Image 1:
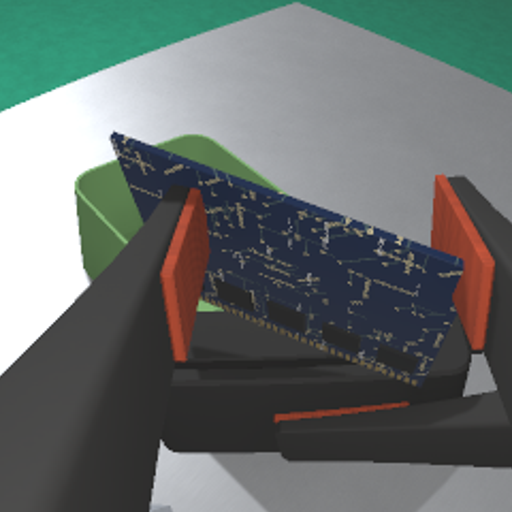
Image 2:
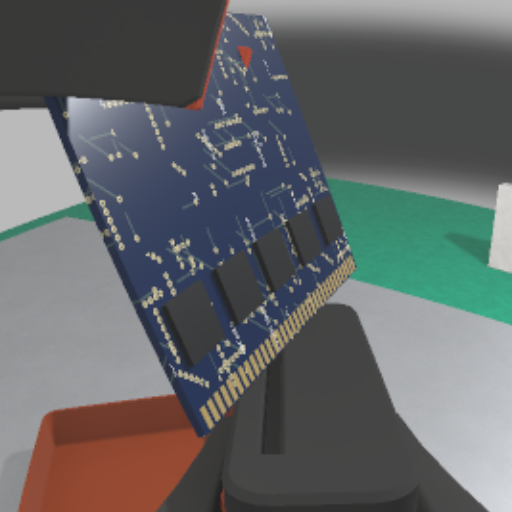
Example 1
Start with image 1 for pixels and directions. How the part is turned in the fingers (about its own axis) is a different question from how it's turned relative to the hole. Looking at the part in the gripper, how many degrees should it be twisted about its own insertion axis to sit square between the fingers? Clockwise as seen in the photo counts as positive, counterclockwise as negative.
-25°
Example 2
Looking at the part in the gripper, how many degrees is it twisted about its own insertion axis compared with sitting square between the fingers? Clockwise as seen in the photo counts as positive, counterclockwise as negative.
25°
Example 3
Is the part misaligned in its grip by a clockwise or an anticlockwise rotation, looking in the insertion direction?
Clockwise
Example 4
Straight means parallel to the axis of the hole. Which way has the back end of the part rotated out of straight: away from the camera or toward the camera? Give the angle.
Toward the camera, 20°
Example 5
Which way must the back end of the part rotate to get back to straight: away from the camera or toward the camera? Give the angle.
Away from the camera, 20°
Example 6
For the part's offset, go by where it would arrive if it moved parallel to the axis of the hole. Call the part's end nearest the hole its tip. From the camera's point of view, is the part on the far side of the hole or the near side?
The far side
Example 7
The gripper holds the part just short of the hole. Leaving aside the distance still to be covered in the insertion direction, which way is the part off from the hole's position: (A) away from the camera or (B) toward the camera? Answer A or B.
A
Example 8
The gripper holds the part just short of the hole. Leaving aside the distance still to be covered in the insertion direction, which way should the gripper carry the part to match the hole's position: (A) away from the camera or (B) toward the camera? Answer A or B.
B
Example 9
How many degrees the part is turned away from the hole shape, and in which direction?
26° clockwise
